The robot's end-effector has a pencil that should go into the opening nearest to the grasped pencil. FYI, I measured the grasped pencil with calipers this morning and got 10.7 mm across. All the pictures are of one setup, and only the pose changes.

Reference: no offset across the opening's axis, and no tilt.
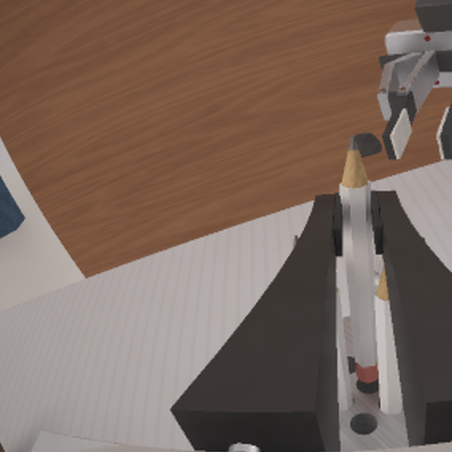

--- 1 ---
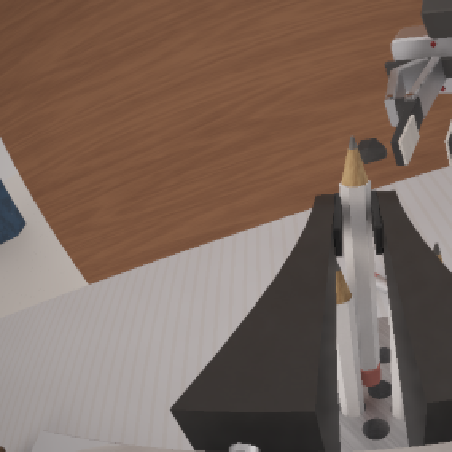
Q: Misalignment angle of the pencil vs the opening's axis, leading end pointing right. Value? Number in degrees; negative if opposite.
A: 0
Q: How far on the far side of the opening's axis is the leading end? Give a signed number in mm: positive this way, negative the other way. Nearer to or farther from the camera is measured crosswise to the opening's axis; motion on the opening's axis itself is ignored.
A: -1.1
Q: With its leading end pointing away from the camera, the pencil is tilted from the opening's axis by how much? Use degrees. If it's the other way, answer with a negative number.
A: -1
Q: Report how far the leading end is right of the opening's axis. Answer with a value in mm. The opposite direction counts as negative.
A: -4.5
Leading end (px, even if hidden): (369, 379)

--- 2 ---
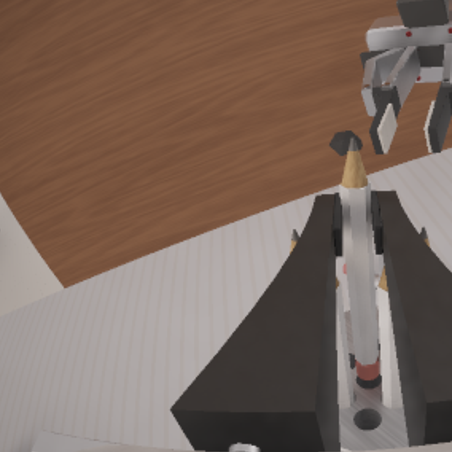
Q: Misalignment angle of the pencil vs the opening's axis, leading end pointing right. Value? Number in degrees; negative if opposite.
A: 0
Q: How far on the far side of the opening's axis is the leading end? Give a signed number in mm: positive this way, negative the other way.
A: 1.4
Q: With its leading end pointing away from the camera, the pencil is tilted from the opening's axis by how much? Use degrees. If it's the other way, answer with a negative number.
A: 1
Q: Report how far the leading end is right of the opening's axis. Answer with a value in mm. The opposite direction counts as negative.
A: -0.1
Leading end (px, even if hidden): (368, 373)
